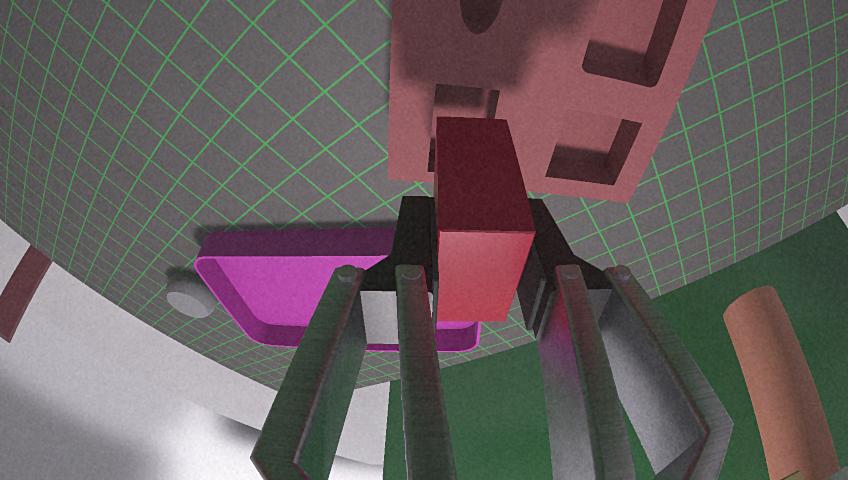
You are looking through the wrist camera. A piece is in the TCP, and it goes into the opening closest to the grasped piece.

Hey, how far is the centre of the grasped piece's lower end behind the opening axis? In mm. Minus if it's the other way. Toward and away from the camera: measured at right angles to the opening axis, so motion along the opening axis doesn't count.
-2.8
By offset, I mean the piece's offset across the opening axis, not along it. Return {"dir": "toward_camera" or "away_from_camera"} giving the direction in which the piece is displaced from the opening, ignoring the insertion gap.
{"dir": "toward_camera"}
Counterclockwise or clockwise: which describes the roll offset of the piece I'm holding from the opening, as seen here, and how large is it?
Counterclockwise, 3°.
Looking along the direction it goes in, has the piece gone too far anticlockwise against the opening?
Yes
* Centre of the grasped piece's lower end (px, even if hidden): (466, 166)
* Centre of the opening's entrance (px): (461, 133)
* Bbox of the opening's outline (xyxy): [427, 83, 500, 176]
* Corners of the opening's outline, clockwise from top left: (435, 83), (500, 90), (482, 176), (427, 171)
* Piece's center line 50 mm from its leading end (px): (476, 270)
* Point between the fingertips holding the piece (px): (471, 222)
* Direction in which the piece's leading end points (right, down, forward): [0.02, -0.75, 0.66]
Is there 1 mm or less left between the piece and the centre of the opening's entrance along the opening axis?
No
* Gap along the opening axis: 28.5 mm
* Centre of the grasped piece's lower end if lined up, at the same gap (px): (463, 172)
